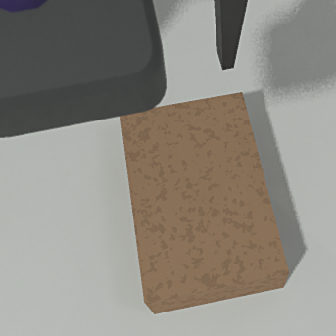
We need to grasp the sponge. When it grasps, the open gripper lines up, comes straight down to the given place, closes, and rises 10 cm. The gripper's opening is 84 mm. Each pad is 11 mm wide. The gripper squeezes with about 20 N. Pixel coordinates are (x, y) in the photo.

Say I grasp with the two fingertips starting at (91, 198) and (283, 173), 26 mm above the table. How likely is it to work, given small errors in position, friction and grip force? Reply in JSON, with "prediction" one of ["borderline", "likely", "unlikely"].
{"prediction": "borderline"}
